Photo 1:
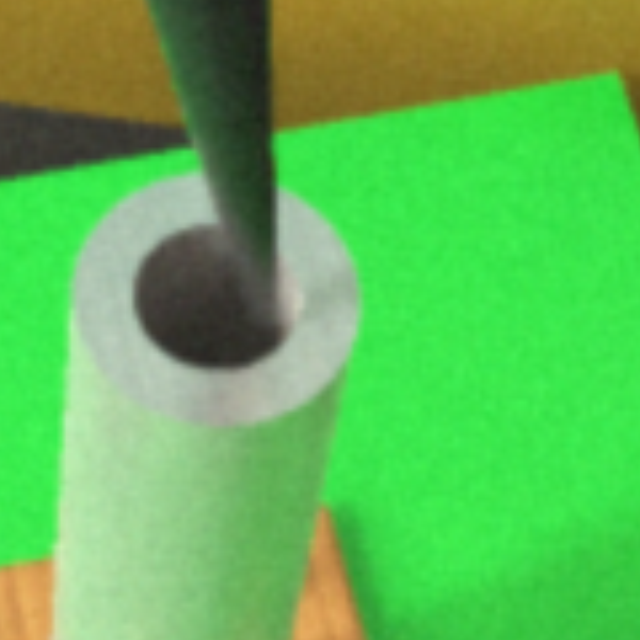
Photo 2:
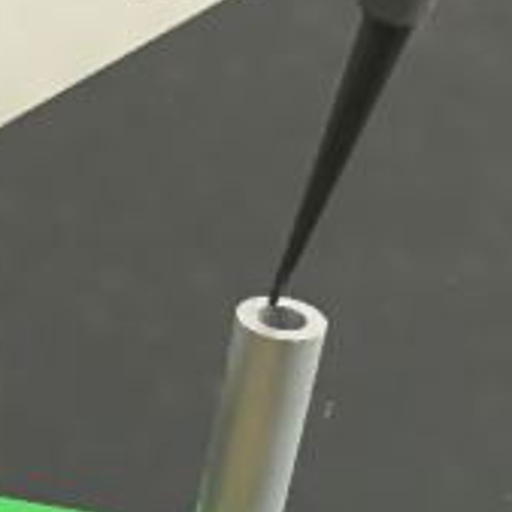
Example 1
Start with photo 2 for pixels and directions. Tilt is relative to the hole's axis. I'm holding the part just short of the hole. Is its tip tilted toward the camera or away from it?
Away from the camera.
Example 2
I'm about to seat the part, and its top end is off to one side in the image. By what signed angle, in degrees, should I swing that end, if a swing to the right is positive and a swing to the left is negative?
-9°
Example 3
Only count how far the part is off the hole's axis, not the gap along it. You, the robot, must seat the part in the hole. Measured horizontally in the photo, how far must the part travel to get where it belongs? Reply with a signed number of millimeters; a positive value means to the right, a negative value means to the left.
+2 mm
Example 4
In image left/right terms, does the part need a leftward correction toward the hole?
No
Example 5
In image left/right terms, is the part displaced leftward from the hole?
Yes
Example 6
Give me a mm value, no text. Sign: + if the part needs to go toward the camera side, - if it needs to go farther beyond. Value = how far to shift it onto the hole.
2
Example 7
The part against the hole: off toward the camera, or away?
away
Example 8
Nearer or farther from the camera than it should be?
farther
